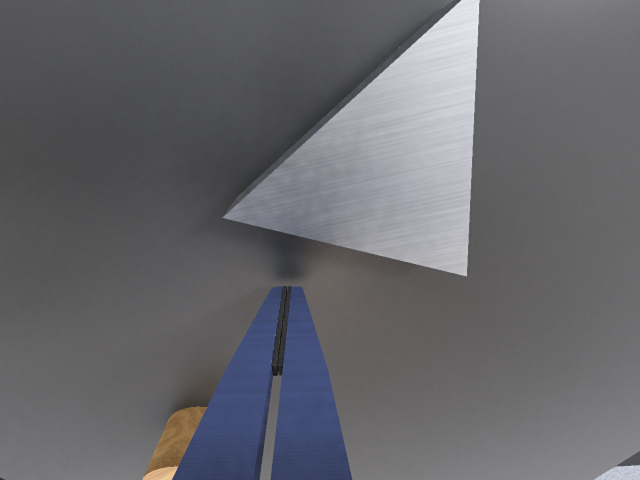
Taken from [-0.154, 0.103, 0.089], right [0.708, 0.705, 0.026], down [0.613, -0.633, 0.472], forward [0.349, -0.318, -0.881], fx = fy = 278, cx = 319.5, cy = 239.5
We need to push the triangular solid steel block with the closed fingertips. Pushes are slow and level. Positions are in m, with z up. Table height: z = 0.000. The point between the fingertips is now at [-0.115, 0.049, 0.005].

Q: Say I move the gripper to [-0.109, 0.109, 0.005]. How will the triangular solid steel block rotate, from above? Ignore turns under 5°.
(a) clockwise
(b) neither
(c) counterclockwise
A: c

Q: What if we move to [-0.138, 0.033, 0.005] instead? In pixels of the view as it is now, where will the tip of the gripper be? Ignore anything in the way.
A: [211, 279]
